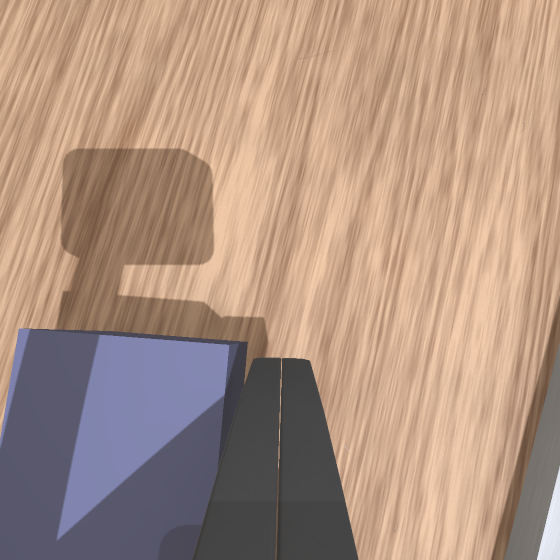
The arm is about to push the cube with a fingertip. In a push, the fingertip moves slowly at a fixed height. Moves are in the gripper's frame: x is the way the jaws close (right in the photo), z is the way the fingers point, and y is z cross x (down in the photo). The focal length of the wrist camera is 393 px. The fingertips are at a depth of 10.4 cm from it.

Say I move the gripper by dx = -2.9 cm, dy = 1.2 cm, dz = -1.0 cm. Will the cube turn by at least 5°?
No
